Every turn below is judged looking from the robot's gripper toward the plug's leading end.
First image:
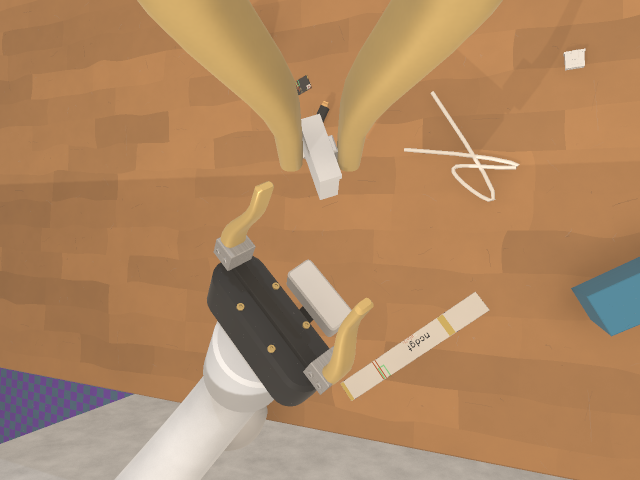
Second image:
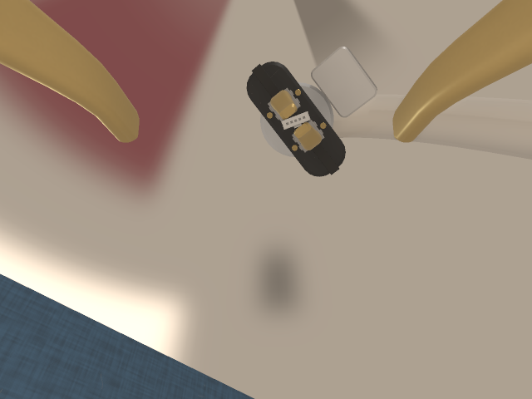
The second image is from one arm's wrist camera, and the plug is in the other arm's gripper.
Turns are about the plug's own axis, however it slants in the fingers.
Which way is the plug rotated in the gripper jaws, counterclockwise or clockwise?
counterclockwise

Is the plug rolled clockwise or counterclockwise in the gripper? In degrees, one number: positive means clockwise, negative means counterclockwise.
-18

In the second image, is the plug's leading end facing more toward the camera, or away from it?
toward
